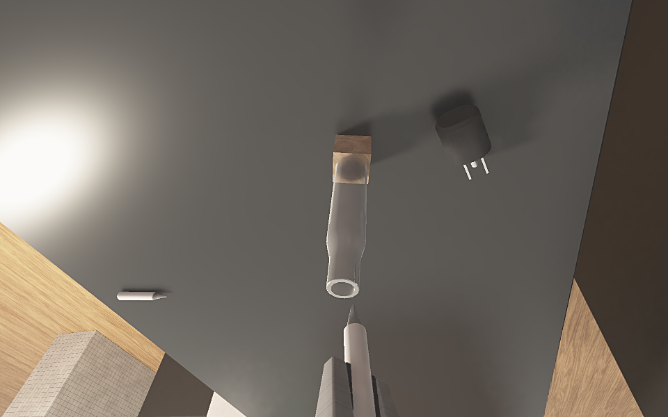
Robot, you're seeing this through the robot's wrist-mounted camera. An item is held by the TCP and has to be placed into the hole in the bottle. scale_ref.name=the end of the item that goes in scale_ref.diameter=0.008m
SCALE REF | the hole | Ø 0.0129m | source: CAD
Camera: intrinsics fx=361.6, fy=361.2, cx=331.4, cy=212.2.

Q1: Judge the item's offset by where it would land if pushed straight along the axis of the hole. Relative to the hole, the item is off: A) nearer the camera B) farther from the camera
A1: A
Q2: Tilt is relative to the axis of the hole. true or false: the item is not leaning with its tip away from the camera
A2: false
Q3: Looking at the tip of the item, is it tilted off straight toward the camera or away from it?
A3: Away
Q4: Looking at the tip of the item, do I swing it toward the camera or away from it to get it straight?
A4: Toward
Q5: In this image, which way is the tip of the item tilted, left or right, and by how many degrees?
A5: Left, 4.3 degrees
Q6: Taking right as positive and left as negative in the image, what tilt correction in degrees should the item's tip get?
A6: 4.3°
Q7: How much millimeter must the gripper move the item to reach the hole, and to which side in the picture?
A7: 5.7 mm to the left
